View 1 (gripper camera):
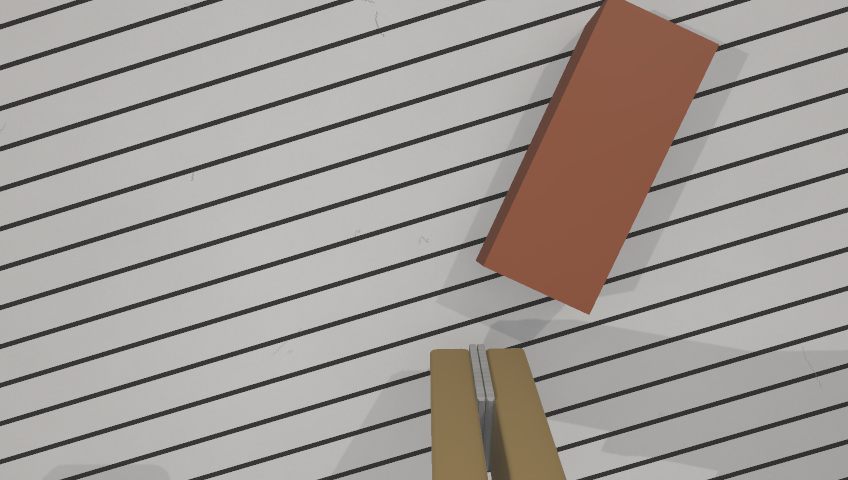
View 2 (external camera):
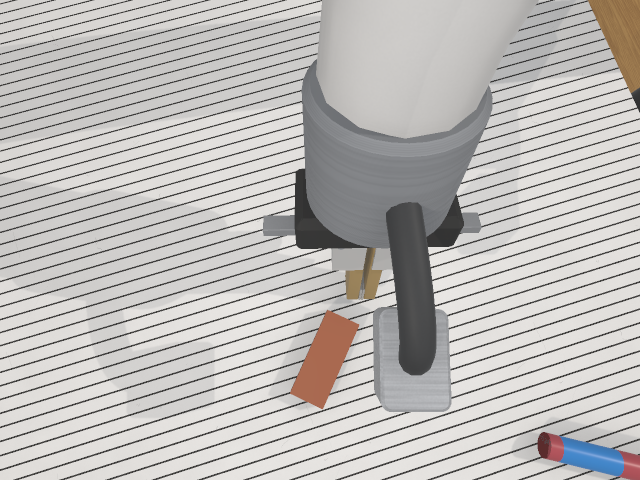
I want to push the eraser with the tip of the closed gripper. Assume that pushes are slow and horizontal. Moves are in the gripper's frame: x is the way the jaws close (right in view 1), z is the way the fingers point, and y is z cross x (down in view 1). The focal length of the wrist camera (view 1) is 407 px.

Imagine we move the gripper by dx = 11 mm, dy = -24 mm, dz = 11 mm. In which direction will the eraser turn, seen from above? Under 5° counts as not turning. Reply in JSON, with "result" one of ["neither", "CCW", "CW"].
{"result": "neither"}

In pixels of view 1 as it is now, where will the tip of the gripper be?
(525, 257)
